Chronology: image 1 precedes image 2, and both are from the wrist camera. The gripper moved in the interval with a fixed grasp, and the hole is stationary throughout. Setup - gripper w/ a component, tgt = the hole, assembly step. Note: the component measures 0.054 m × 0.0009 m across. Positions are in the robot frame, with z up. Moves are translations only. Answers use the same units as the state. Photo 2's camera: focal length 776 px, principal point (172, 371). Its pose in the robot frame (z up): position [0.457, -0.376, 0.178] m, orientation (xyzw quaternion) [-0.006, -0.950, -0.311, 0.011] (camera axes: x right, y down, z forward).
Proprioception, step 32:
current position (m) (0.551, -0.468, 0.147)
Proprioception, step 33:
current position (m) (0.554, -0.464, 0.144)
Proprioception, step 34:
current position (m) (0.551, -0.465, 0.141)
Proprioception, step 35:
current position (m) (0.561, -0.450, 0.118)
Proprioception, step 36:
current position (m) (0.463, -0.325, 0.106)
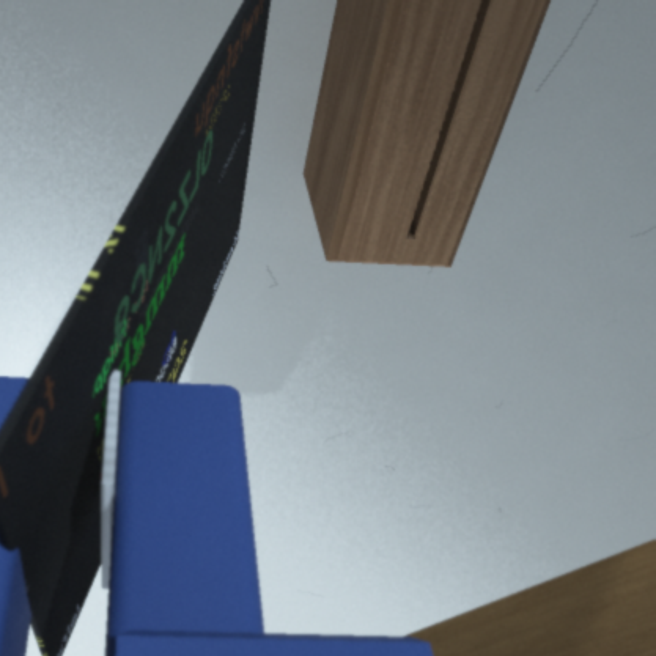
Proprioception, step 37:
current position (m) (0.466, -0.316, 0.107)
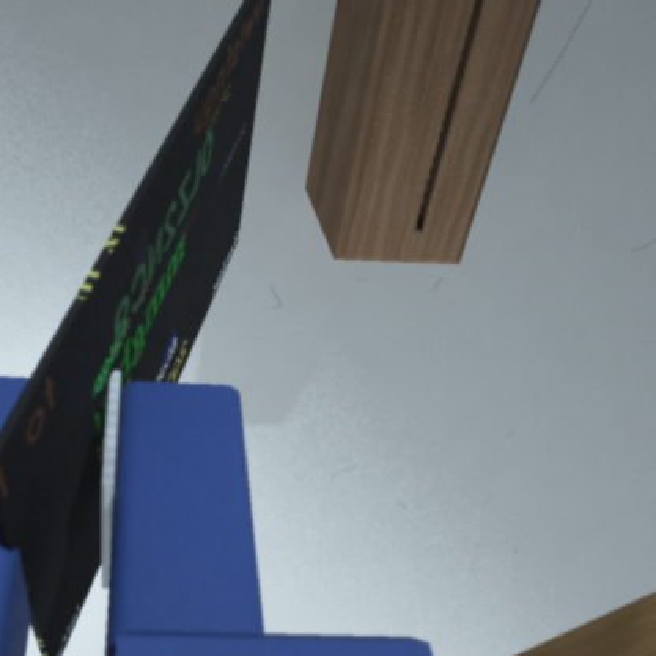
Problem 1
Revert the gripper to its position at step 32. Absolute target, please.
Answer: (0.551, -0.468, 0.147)
